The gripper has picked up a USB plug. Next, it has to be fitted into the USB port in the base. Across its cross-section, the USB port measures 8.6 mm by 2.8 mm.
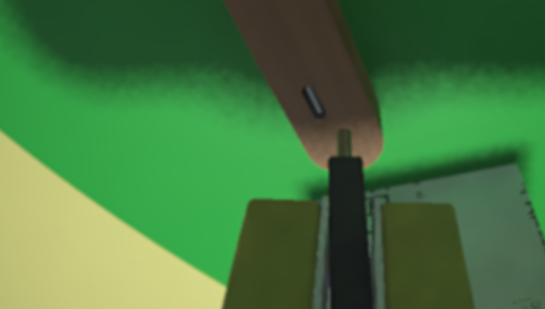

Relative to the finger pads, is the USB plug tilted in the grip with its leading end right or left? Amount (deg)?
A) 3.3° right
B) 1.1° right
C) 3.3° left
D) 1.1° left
C

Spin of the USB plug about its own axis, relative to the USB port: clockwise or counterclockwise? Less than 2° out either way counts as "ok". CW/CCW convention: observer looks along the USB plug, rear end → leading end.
Clockwise

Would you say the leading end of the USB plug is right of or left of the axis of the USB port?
Right

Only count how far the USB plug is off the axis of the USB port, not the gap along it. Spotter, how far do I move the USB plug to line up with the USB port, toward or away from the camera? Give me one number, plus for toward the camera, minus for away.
-2.5 mm

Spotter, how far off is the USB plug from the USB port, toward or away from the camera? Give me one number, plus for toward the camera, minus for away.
+2.5 mm

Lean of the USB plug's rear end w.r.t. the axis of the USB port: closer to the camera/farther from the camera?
Farther

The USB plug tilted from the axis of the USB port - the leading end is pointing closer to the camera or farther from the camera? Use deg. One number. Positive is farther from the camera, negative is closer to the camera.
-7.2

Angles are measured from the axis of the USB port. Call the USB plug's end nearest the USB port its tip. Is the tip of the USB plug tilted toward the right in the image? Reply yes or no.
no
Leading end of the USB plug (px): (343, 143)
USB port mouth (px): (314, 102)
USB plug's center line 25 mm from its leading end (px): (348, 272)
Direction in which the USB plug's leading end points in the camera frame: [-0.05, -0.72, 0.69]
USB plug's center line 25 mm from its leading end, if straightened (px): (345, 261)
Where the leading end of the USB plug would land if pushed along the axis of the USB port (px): (343, 93)
